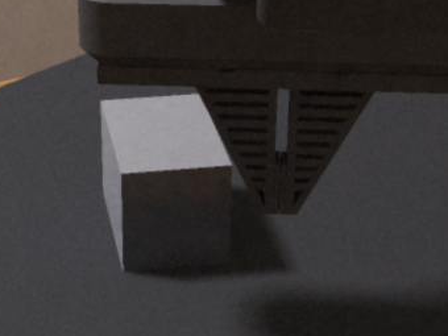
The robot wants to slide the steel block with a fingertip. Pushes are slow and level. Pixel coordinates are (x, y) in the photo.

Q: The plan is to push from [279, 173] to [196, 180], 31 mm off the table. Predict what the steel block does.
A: It slides, and turns clockwise by about 25° (seen from above).
